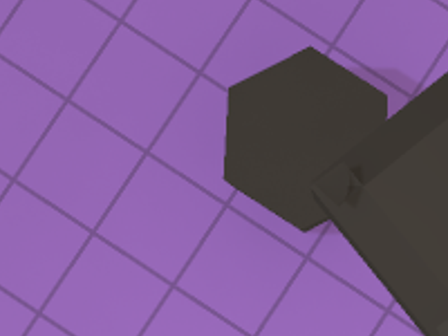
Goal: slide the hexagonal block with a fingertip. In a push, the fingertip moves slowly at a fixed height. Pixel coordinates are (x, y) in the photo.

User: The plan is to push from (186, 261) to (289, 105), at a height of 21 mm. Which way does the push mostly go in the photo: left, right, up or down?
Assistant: up

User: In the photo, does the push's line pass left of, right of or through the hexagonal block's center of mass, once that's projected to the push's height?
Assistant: Left of it

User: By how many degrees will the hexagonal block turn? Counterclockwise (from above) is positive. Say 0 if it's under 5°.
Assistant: -39
